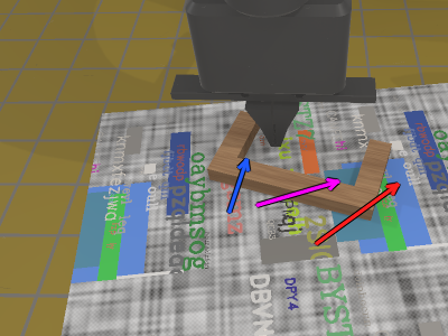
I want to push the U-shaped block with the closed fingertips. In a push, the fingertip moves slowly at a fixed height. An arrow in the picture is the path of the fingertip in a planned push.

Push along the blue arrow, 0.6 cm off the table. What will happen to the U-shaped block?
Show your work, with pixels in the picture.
The push goes from (229, 211) to (246, 160).
In the picture, it goes mostly up.
The center of mass is at (296, 171).
The push's line passes left of the center of mass.
Pushing up, left of the center of mass, turns it clockwise.
Answer: It slides, and turns clockwise by about 20° (seen from above).
